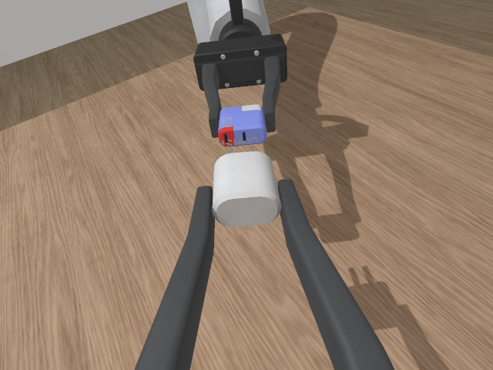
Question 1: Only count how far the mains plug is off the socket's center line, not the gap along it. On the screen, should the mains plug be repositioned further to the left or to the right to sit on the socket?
It should be repositioned further to the left.

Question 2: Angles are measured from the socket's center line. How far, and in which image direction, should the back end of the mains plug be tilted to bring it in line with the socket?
2° to the left

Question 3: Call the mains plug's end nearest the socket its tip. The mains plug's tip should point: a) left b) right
b

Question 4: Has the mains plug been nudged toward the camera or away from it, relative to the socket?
Toward it

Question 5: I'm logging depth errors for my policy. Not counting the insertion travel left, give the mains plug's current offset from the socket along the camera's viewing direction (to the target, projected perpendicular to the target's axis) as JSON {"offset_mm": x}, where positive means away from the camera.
{"offset_mm": -9.1}
